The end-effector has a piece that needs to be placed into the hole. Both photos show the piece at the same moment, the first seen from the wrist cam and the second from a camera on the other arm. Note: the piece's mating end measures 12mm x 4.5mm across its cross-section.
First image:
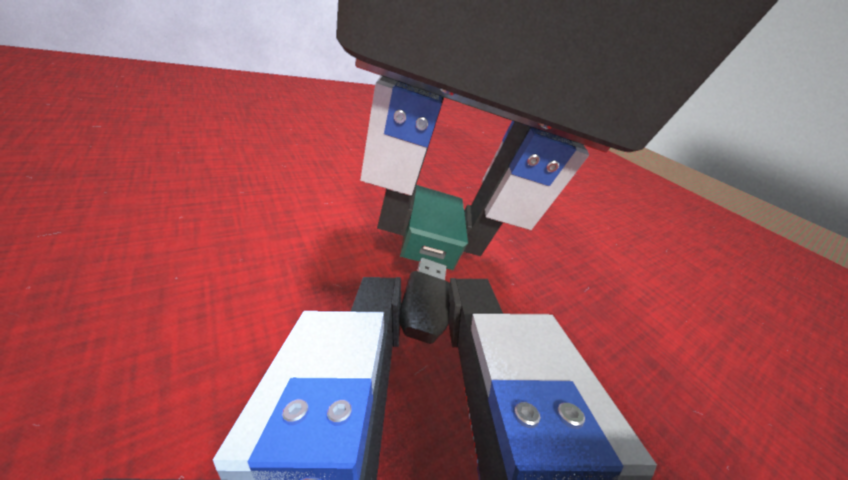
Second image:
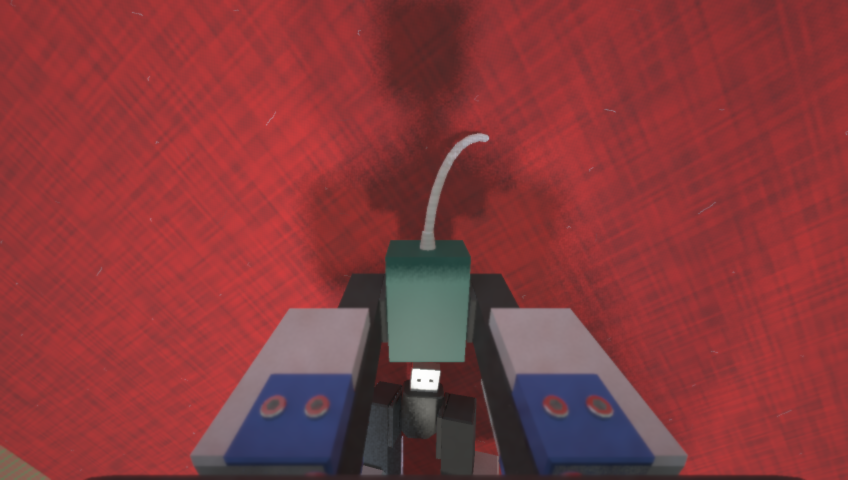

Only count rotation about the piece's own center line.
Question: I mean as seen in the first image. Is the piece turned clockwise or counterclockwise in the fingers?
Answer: clockwise
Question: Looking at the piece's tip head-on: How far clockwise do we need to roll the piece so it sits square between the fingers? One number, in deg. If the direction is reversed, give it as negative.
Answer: 17
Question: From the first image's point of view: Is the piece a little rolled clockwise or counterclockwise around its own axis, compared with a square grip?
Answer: clockwise
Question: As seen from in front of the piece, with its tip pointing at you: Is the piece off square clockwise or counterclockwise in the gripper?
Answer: counterclockwise
